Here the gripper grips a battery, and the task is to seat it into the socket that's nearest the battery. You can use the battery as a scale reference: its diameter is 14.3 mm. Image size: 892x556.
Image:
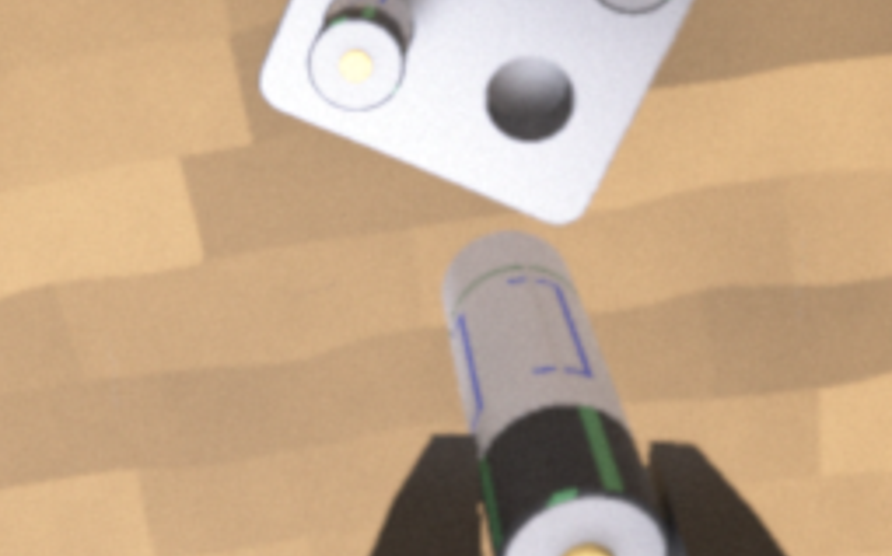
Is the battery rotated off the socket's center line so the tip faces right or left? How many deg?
Left, 5.0°
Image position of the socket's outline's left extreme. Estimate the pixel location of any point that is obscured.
(483, 98)
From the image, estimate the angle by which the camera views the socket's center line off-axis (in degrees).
12.8°
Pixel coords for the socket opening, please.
(529, 99)
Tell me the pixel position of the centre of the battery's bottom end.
(506, 288)
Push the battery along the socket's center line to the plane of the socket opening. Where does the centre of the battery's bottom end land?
(483, 116)
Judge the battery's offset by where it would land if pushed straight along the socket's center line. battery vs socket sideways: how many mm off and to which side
7.7 mm, left
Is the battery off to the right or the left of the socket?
It's off to the left.
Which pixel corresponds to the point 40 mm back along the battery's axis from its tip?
(565, 493)
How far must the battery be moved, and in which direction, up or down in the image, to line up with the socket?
3.2 mm up
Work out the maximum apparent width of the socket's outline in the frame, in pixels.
92 px
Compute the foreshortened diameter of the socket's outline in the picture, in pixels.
88 px
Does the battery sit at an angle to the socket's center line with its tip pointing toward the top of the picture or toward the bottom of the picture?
Up
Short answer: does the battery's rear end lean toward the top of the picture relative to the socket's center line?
No
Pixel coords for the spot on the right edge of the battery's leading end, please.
(570, 288)
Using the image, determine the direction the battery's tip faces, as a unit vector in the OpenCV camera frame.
[-0.04, -0.60, 0.80]
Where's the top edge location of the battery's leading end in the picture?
(510, 229)
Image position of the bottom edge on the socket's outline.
(528, 143)
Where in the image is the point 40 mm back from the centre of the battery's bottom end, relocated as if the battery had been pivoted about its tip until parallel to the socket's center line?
(527, 457)
